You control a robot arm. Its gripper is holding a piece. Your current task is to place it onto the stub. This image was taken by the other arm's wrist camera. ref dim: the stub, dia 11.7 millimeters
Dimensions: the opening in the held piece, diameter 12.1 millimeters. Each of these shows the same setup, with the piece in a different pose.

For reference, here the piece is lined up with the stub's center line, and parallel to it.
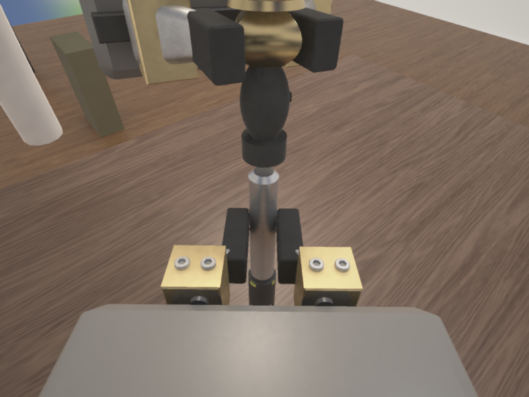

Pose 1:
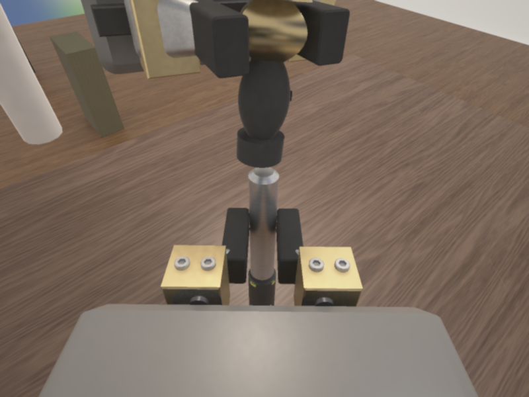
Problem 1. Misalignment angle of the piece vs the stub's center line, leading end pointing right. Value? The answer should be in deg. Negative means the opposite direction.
-4
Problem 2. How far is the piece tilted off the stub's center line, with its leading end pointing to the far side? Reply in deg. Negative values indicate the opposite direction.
-4
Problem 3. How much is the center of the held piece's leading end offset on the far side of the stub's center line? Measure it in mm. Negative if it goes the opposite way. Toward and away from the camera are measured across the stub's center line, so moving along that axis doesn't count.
-4.0
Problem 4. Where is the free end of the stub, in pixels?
(263, 171)
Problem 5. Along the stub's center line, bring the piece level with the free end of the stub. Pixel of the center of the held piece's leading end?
(259, 177)
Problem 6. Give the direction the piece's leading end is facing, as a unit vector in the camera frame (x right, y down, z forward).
[-0.09, 0.83, 0.56]
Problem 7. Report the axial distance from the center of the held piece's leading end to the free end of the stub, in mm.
8.7 mm

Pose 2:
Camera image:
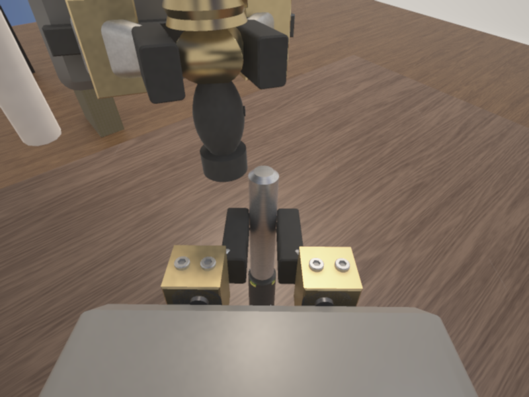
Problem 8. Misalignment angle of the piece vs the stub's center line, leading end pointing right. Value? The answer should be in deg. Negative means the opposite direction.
2
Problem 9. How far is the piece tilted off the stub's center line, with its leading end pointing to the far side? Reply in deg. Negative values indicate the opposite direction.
1
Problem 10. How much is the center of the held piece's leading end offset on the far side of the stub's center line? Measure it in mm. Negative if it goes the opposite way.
-3.0
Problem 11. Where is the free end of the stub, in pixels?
(263, 171)
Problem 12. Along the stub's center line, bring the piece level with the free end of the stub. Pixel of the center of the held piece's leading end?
(226, 176)
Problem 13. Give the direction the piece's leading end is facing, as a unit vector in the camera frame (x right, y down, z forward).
[0.02, 0.77, 0.64]
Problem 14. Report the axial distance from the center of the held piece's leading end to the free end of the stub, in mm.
3.3 mm

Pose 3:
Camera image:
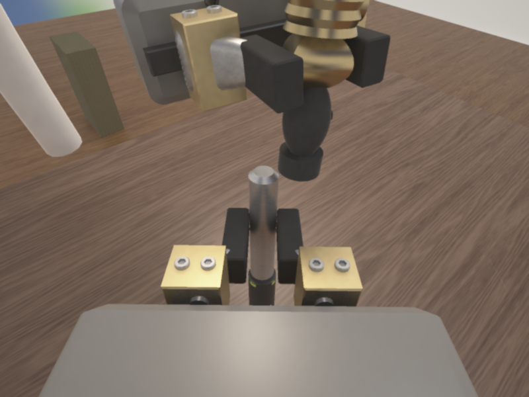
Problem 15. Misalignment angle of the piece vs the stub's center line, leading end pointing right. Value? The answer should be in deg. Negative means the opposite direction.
-3
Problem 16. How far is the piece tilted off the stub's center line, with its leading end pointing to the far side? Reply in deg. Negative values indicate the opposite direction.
-1
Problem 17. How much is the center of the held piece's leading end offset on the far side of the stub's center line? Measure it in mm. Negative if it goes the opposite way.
1.3
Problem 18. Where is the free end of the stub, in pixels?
(263, 171)
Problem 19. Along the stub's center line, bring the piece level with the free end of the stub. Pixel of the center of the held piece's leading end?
(298, 171)
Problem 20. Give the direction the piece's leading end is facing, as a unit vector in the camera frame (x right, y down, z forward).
[-0.07, 0.79, 0.60]
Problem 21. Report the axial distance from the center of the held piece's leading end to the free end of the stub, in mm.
0.6 mm

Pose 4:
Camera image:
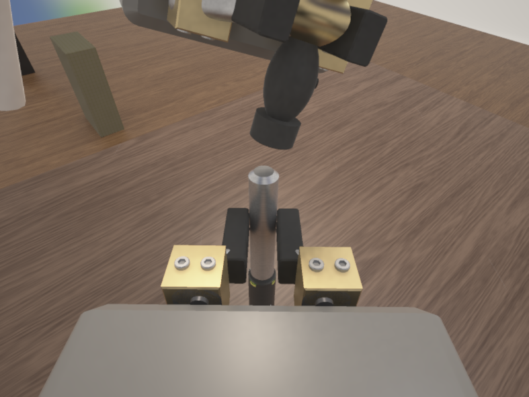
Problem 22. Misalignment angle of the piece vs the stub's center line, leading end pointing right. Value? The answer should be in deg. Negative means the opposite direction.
-16
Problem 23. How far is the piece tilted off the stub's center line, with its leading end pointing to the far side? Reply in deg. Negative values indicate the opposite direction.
-8
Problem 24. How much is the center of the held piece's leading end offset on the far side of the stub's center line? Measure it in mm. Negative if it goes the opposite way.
-0.4
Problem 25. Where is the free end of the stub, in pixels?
(263, 171)
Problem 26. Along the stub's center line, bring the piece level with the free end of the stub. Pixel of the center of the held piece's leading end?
(270, 171)
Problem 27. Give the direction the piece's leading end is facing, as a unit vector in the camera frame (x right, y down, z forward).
[-0.29, 0.82, 0.49]
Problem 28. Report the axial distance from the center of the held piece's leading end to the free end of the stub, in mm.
13.7 mm

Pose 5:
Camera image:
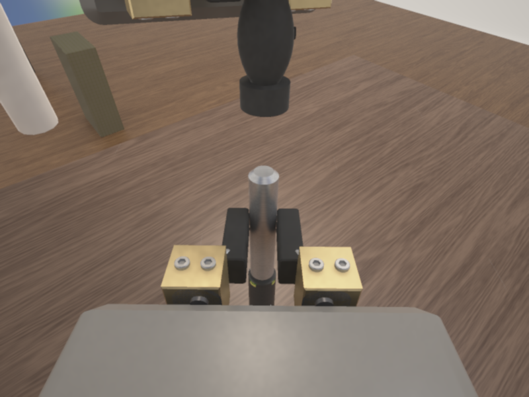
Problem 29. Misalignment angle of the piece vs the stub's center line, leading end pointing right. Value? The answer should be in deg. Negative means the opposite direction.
0
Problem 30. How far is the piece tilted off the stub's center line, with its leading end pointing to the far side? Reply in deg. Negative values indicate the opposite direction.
0
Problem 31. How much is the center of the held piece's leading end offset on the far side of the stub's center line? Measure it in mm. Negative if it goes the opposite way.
0.1
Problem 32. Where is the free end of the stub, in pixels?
(263, 171)
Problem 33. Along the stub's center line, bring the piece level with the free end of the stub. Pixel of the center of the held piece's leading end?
(263, 171)
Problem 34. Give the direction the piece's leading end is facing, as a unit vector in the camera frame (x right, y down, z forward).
[-0.02, 0.78, 0.62]
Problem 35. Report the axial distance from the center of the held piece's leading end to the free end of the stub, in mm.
25.3 mm

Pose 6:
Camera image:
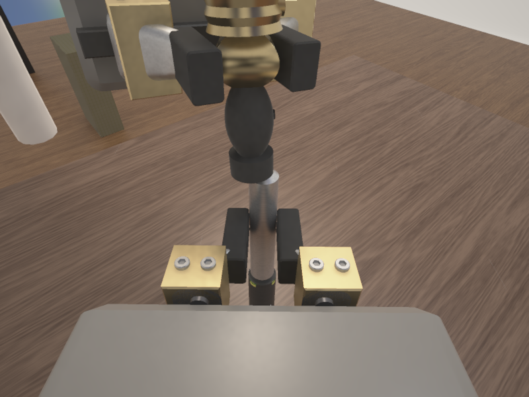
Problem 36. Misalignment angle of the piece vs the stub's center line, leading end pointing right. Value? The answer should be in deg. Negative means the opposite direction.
2
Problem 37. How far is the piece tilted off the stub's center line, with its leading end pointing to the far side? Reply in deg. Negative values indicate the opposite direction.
-1
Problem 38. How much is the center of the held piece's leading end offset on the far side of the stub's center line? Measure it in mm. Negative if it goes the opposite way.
-1.8
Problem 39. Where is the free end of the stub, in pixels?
(263, 171)
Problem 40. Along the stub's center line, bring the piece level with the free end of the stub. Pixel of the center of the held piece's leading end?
(252, 173)
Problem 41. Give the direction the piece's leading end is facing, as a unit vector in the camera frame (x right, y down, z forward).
[0.02, 0.79, 0.61]
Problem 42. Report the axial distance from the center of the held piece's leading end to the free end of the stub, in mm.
1.0 mm

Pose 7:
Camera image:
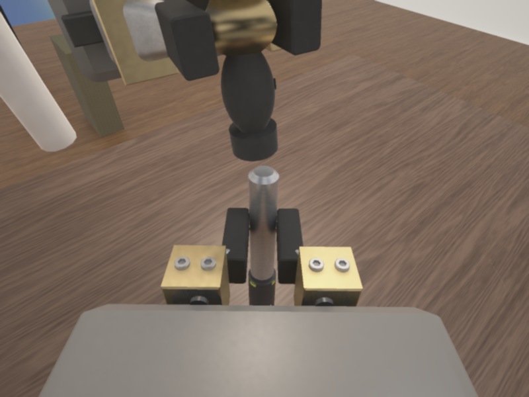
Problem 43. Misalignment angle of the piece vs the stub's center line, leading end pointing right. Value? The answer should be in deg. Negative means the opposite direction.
6
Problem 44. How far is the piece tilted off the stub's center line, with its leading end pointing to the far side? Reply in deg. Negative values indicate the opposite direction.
3
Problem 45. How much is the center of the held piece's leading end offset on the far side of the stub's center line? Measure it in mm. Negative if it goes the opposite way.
-2.8
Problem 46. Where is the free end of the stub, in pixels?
(263, 171)
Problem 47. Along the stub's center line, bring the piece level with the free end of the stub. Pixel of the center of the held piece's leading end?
(255, 175)
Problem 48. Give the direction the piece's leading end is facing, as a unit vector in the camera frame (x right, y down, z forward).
[0.08, 0.75, 0.66]
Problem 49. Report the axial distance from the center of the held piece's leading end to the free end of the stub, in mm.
11.4 mm
